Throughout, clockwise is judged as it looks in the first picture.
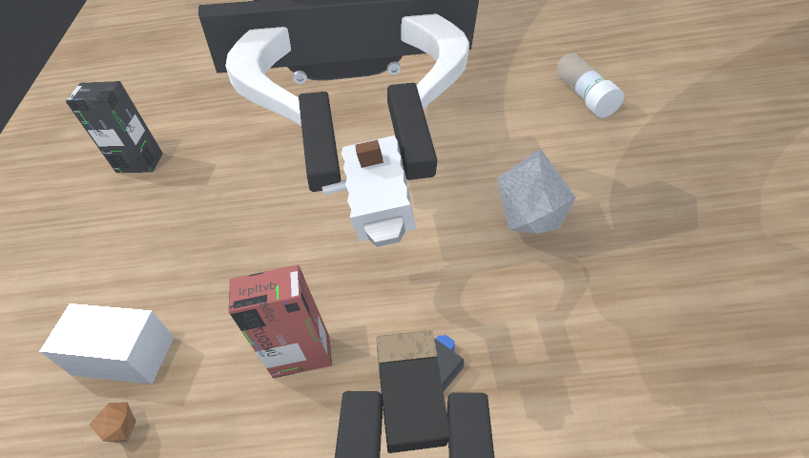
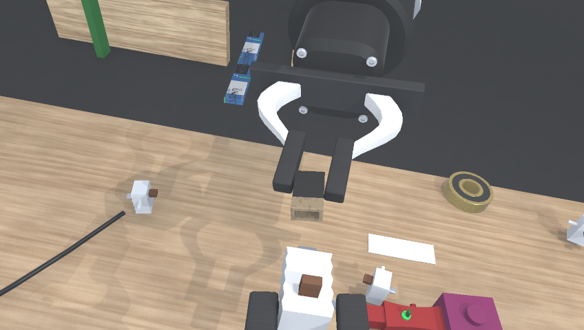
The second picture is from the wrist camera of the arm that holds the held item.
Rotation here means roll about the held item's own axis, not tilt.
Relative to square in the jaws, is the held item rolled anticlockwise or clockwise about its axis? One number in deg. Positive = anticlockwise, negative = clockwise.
10.5
